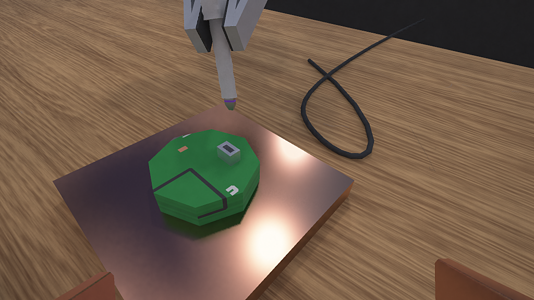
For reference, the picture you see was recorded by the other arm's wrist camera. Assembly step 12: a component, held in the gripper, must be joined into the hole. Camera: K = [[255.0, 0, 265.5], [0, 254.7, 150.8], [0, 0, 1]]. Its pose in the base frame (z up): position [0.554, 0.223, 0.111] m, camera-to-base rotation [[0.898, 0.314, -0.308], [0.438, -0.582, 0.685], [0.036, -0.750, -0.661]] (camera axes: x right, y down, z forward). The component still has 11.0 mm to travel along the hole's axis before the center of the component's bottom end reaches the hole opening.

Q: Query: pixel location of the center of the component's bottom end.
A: x=231, y=110

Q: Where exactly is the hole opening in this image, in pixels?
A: x=228, y=148

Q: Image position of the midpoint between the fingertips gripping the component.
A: x=215, y=40

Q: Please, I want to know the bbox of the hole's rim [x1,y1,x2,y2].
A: [222, 144, 234, 152]

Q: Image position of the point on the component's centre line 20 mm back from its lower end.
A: x=224, y=67

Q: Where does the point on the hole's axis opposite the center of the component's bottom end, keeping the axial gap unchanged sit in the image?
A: x=226, y=129

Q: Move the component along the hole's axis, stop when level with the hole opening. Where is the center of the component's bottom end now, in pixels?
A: x=232, y=128

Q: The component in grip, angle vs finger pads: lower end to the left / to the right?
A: right

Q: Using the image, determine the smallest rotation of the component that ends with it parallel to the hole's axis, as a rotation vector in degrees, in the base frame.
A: [11, 14, 0]

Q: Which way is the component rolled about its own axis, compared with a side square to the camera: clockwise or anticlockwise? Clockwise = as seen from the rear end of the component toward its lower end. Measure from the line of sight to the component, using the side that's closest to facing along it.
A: clockwise

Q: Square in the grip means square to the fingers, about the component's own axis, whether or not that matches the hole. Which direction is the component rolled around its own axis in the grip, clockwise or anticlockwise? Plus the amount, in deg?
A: Hard to tell from this view: somewhere between 33° clockwise and 1° clockwise. I'd look again from closer, or from another side.

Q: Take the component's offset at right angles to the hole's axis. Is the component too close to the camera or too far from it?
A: Too far

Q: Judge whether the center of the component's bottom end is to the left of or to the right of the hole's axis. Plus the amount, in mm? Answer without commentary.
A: 2.7 mm right

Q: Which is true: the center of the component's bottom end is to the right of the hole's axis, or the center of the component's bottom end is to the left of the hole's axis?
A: right

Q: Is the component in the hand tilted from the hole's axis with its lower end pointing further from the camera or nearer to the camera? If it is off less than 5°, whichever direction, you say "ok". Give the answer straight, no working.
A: nearer

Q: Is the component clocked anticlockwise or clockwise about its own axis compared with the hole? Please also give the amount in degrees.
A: Unclear from this view: probably between 6° clockwise and 27° anticlockwise. A closer look or another angle would help.

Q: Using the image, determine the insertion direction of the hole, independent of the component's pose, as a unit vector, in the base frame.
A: [0.00, 0.00, -1.00]
